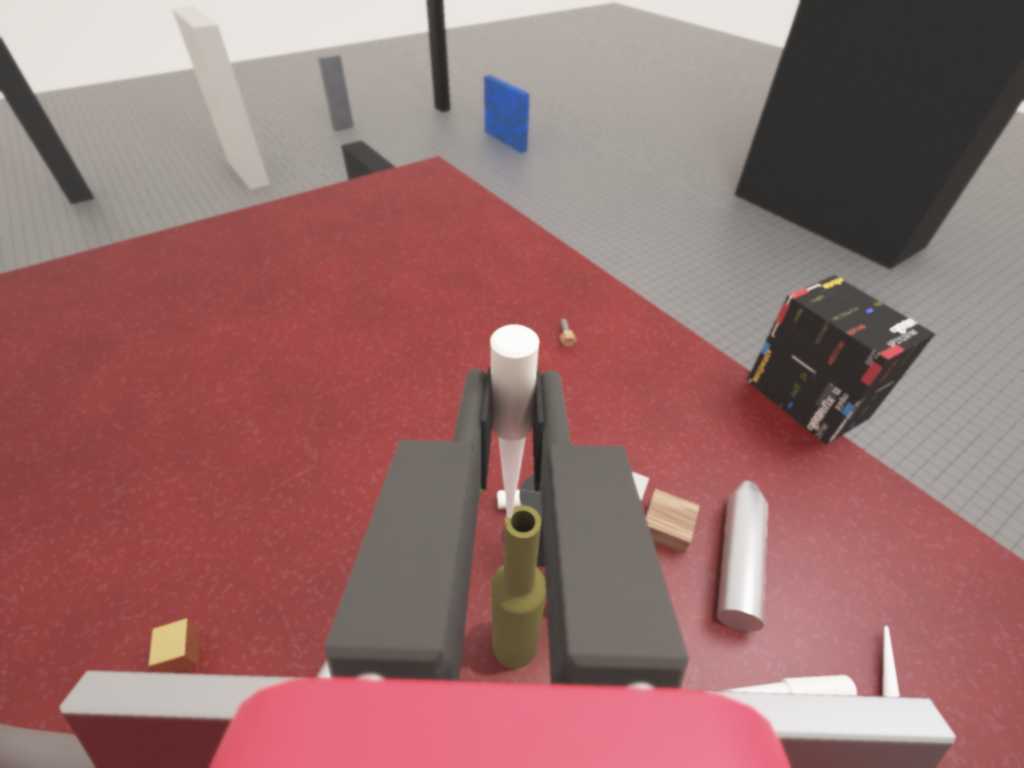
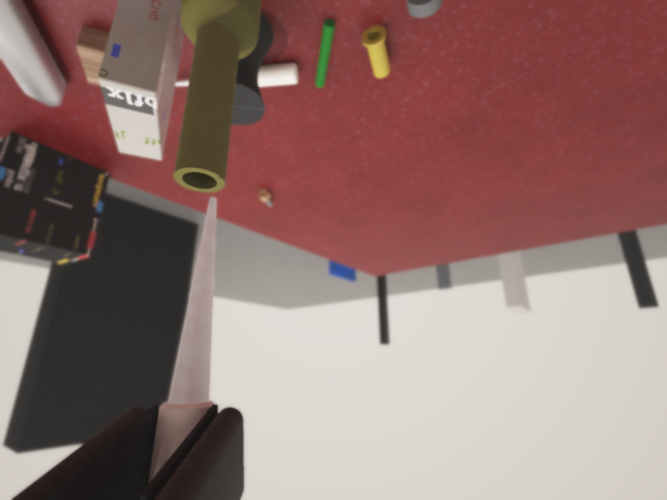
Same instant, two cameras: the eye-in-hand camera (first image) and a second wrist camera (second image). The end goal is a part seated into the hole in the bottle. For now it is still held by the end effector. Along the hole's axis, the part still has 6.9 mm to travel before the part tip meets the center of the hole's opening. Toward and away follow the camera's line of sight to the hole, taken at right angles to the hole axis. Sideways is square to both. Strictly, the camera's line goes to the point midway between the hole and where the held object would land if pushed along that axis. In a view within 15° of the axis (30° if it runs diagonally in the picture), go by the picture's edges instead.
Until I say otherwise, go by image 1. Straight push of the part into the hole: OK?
Not yet. Move the part 0.0054 m right and 0.0017 m to the far side. Then slide it straight in.
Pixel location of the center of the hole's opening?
[523, 521]
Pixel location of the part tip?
[509, 515]
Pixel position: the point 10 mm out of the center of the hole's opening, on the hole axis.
[523, 508]
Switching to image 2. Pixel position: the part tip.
[213, 198]
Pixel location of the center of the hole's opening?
[199, 180]
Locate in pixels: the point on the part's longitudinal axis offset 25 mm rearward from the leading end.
[203, 282]
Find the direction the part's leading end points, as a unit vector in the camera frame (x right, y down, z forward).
[0.00, -0.95, 0.32]
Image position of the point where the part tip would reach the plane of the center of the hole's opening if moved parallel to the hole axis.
[215, 177]
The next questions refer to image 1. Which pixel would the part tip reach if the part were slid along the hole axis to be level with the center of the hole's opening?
[509, 524]
